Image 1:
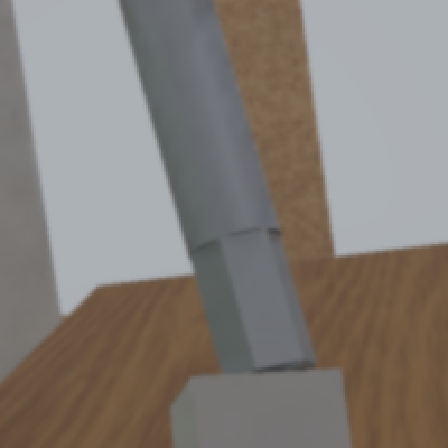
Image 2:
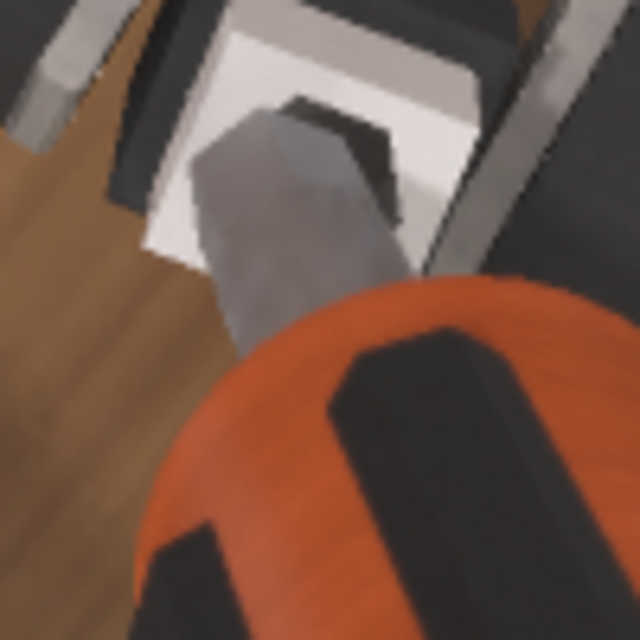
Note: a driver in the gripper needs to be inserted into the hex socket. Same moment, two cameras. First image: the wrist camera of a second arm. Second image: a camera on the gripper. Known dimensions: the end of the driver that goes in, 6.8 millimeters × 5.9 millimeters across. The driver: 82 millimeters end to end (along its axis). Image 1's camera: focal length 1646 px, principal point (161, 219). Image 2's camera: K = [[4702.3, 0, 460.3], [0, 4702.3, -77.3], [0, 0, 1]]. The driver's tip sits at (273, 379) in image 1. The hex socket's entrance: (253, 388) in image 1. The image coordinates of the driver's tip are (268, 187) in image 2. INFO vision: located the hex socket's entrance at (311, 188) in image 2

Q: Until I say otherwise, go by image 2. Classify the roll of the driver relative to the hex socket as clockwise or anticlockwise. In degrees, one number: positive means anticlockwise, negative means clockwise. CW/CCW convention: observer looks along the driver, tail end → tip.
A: -1
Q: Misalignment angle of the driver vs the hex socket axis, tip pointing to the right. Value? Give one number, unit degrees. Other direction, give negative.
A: -9
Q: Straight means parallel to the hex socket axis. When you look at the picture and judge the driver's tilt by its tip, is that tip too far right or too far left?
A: The tip is too far left.
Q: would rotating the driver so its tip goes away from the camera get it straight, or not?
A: yes
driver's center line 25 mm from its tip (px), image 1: (181, 56)
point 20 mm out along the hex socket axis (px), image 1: (223, 120)
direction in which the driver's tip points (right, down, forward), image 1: [0.25, 0.93, -0.28]
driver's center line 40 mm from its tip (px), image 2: (457, 598)
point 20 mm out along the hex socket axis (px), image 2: (306, 341)
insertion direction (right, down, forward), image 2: [-0.02, -0.21, 0.98]
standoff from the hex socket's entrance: 0.6 mm
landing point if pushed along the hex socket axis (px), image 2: (269, 183)
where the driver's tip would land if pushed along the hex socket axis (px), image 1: (274, 388)
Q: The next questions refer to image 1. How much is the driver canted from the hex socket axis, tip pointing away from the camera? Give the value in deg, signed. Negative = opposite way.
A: 3
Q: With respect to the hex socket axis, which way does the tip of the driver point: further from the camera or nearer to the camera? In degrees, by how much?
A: further, 3°
